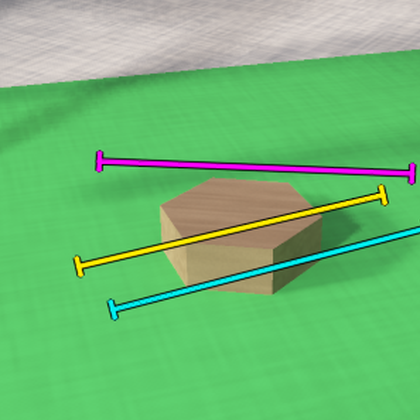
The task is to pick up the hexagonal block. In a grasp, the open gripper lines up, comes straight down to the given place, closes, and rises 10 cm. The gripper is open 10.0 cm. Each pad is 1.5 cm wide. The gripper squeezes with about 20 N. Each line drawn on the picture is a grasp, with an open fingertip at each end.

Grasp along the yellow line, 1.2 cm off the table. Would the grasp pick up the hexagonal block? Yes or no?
Yes
